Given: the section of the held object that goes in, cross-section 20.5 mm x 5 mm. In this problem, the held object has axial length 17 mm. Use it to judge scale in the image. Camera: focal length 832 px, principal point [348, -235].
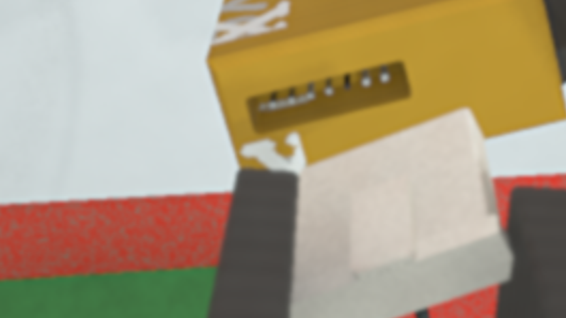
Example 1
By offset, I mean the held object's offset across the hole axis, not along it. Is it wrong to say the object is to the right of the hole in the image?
No
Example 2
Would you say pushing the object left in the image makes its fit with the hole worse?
No
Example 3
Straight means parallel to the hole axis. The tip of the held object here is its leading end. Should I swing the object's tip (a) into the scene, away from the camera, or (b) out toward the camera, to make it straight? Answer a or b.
a
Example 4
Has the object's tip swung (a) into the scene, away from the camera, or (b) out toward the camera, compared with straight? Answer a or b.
b
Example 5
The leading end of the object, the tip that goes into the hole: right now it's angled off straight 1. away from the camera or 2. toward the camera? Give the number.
2
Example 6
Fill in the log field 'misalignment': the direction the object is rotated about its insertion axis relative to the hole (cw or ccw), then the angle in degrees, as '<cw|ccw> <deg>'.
ccw 10
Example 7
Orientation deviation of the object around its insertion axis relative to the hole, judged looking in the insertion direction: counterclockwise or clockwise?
counterclockwise
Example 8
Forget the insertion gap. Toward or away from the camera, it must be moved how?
Away from the camera
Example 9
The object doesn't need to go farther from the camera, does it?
Yes, it does.
